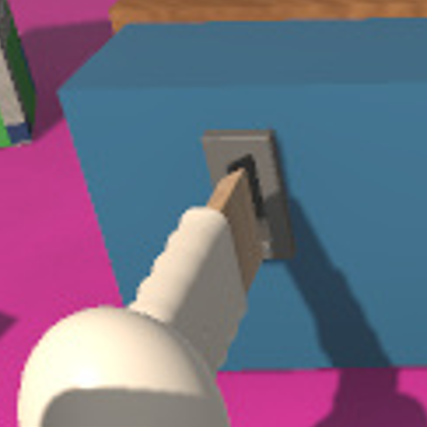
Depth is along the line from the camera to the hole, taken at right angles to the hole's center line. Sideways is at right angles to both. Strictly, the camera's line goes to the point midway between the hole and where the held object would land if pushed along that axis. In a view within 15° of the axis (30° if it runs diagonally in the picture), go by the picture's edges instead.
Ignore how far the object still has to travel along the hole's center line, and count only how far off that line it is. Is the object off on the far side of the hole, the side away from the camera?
No
